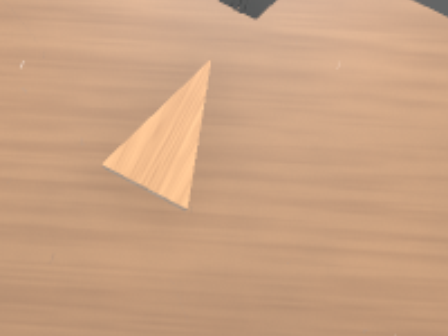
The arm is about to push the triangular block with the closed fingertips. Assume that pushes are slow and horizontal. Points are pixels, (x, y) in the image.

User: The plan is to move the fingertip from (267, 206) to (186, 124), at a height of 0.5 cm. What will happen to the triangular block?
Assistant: It slides, and turns counterclockwise by about 25° (seen from above).
